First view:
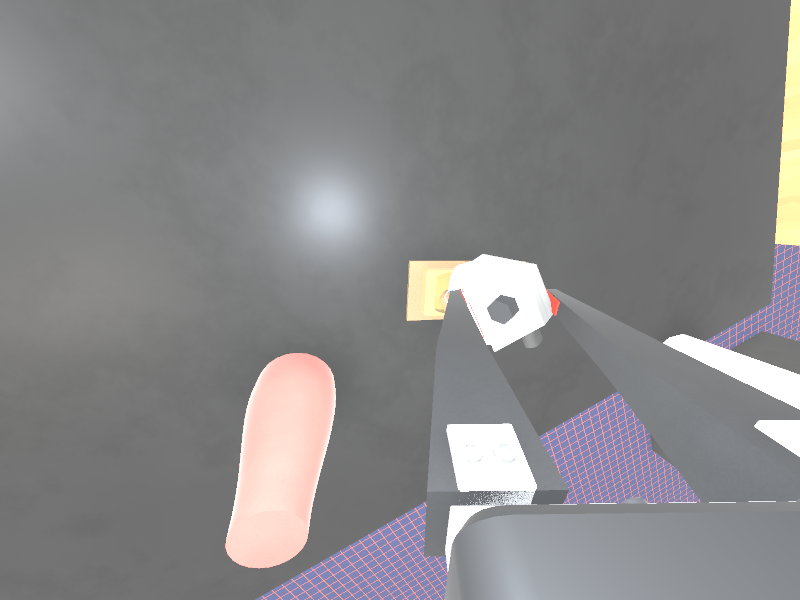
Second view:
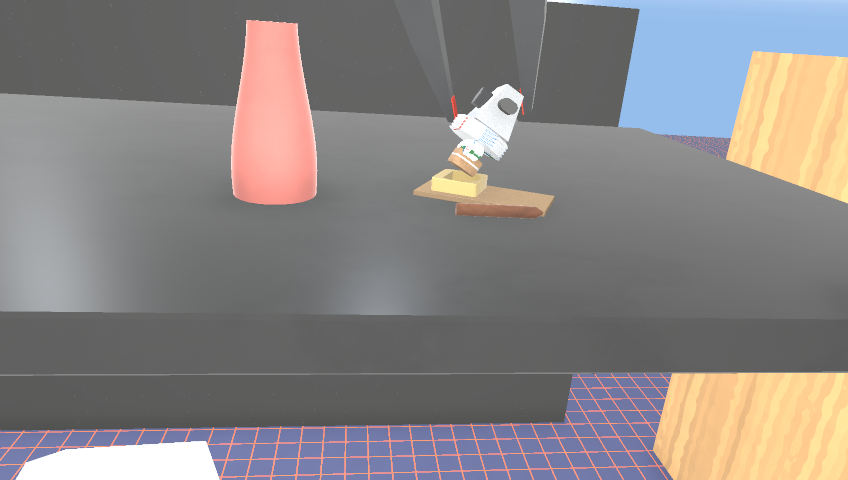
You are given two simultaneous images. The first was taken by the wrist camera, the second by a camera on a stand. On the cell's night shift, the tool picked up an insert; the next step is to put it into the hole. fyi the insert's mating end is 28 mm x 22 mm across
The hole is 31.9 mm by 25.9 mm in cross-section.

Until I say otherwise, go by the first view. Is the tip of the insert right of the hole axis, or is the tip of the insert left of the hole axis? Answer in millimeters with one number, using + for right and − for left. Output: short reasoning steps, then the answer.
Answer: Tip at [451, 307], hole at [447, 293]
Gap along the axis ≈ 8.7 mm
Pushed straight in, it lands at [446, 304]
Its miss has a component of 0.6 px left
Scale that way ≈ 1.23 px/mm
Offset = 0.6 / 1.23 = 0.5 mm
Final answer: -0.5
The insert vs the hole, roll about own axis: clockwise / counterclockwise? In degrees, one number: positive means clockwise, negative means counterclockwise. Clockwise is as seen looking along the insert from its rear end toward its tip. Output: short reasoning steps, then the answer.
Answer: Across its tip, its midline runs from [443, 291] to [458, 323]
Matched to the hole, that would run from [448, 290] to [453, 325]
So it's rolled about 23° counterclockwise
Final answer: -23
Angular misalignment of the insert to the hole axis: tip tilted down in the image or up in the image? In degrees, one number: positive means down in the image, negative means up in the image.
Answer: 21
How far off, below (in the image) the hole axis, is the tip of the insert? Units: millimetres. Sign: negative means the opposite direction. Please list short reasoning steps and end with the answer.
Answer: Tip at [451, 307], hole at [447, 293]
Gap along the axis ≈ 8.7 mm
Pushed straight in, it lands at [446, 304]
Its miss has a component of 11.0 px down in the image
Scale that way ≈ 1.26 px/mm
Offset = 11.0 / 1.26 = 8.7 mm
Final answer: 8.7
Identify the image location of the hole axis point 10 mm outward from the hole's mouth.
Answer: [453, 296]
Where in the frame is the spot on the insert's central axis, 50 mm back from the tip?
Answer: [512, 298]
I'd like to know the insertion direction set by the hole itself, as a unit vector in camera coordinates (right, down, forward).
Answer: [-0.23, -0.28, 0.93]
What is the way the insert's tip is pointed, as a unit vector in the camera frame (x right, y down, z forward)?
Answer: [-0.60, 0.13, 0.79]
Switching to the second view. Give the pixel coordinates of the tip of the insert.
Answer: [457, 166]
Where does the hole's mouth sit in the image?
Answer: [460, 175]
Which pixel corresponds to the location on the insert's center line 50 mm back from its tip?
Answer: [496, 111]
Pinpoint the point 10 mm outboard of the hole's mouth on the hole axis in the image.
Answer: [461, 163]
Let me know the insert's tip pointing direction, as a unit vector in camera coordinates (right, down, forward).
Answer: [-0.57, 0.82, 0.07]
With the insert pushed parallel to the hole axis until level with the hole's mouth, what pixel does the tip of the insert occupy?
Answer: [456, 178]
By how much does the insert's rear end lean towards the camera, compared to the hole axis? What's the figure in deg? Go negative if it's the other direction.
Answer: -17
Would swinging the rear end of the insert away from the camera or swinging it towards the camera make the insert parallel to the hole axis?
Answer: towards
